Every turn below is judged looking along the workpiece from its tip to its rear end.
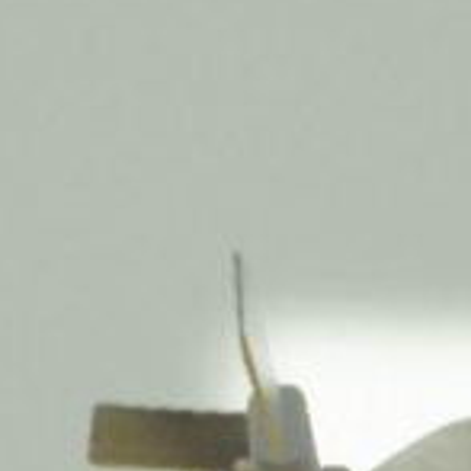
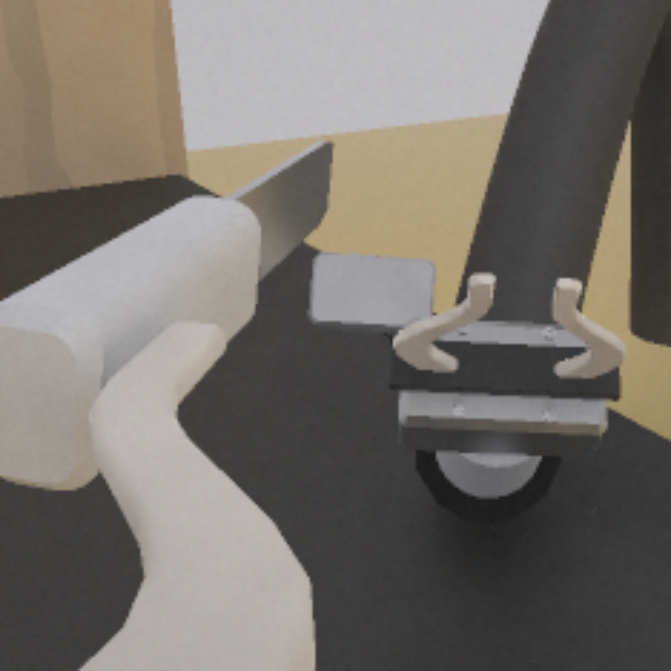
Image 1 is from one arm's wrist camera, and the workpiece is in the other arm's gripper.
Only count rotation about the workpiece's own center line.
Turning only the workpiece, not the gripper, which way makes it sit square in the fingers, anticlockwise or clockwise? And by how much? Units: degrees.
8° clockwise
